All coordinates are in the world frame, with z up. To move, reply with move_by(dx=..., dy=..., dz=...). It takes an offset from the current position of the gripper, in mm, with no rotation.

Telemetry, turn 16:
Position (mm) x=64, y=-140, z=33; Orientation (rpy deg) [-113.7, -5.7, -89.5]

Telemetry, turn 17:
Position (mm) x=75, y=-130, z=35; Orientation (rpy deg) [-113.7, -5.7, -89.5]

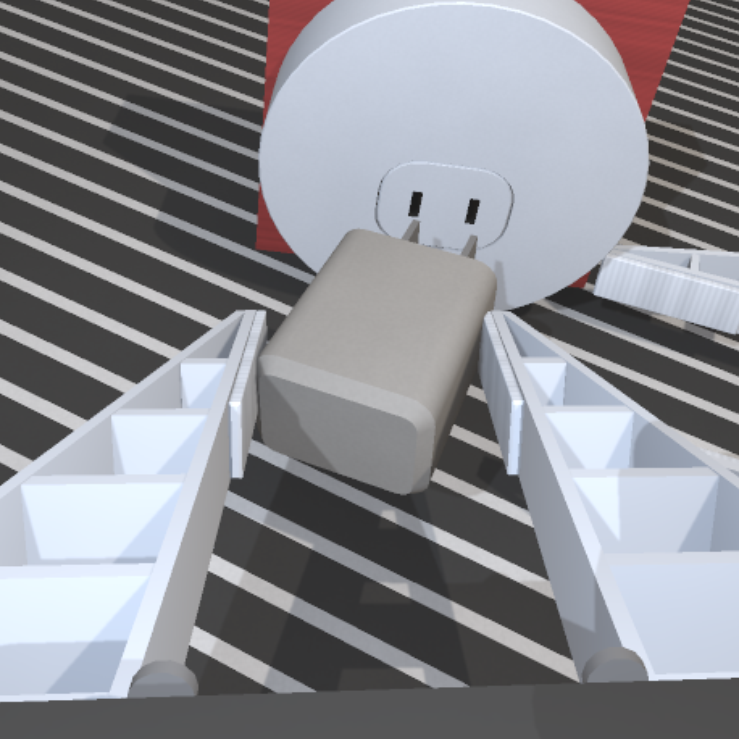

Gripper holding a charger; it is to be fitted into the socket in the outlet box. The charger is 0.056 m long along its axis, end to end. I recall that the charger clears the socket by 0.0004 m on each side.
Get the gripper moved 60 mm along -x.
move_by(dx=-60, dy=0, dz=0)
